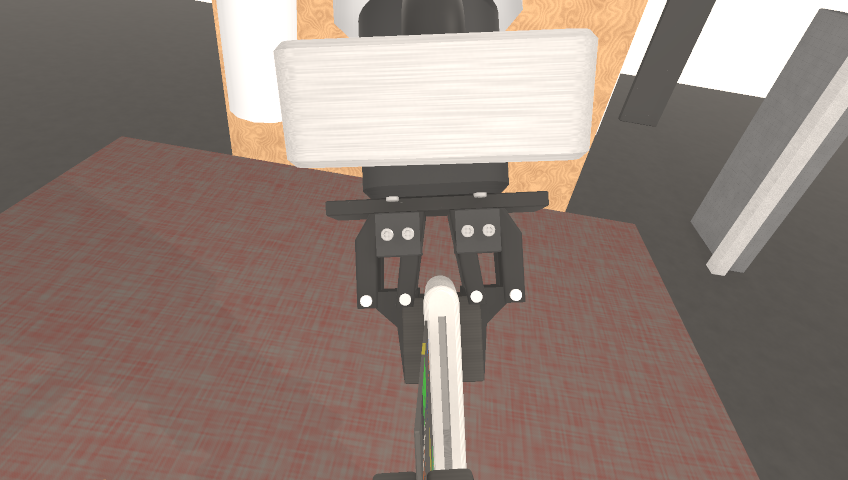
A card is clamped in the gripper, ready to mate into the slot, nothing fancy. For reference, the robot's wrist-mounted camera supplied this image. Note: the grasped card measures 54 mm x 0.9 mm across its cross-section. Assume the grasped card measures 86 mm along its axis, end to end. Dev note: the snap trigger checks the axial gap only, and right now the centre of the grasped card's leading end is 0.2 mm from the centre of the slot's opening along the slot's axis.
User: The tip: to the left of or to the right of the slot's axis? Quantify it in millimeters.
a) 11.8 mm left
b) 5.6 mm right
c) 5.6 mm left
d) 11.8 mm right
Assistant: c
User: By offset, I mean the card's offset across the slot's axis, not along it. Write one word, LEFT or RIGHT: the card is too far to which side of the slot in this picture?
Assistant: LEFT
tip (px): (429, 396)
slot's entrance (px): (445, 395)
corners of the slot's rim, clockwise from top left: (437, 316), (445, 316), (452, 473), (444, 473)
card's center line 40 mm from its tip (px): (428, 453)
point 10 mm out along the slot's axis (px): (446, 406)
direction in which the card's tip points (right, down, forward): [0.02, -0.03, 1.00]
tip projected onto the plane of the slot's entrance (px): (429, 396)
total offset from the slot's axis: 5.6 mm
